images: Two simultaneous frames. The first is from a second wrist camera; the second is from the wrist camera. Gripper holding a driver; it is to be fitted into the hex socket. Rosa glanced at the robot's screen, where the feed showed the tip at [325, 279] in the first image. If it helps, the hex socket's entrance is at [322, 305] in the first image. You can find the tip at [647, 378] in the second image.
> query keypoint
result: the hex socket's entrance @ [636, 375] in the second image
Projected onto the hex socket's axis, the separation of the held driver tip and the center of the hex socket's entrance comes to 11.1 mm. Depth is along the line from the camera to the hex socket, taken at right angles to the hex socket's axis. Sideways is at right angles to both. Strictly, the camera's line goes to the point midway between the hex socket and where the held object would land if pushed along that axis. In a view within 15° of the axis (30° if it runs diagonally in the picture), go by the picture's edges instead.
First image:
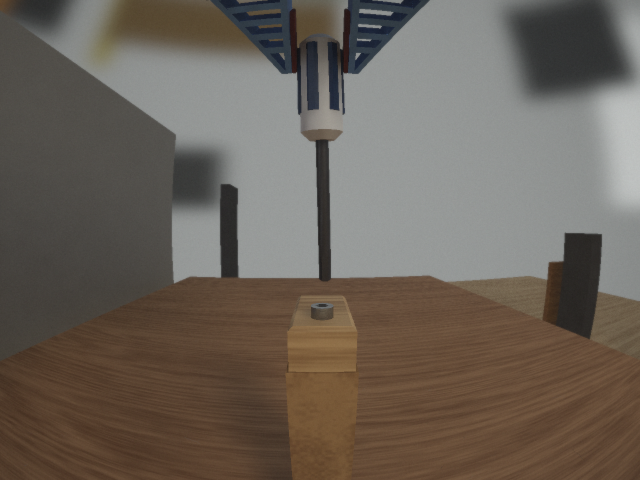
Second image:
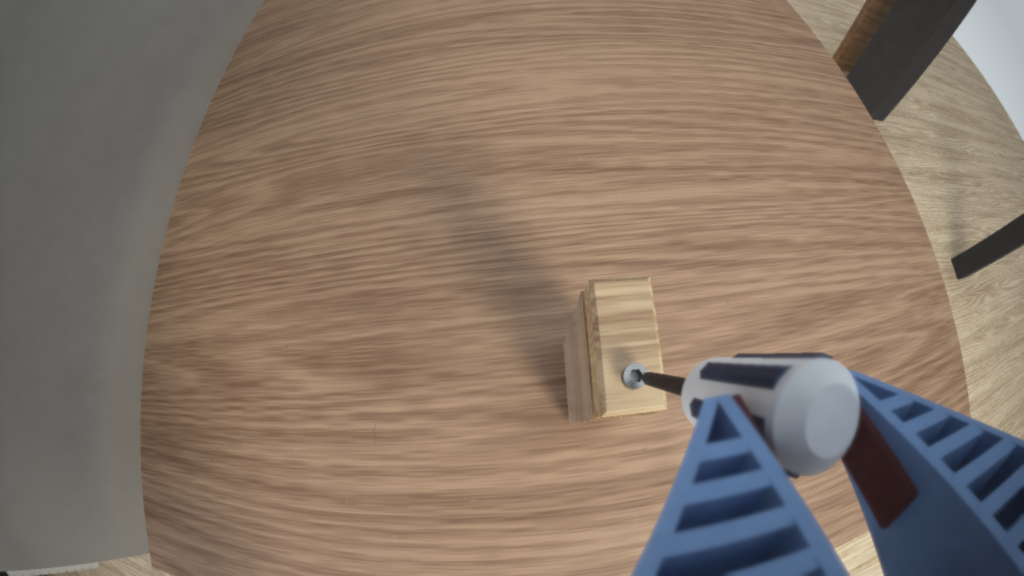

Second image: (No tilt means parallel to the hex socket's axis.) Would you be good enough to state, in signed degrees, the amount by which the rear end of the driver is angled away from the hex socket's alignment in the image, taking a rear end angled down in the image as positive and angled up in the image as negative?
+9°
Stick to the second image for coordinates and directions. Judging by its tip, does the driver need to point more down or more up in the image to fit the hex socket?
down
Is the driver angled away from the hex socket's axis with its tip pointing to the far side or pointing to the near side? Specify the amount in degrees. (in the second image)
far side, 5 degrees
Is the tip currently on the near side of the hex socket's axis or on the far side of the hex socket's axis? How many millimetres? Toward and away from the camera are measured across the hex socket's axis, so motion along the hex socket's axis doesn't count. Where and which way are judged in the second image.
far side, 0.3 mm
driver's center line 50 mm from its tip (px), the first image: [322, 147]
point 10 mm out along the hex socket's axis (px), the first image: [322, 281]
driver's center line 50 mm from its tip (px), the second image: [705, 392]
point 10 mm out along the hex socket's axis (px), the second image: [643, 372]
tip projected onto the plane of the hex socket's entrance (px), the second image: [639, 381]
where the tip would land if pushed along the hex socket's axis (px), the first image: [325, 307]
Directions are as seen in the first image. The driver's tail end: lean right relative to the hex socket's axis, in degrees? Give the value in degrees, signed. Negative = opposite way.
-1
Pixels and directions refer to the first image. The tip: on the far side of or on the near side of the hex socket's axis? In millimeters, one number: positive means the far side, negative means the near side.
-2.3
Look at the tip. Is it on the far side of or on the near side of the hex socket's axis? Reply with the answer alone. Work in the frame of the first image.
near side
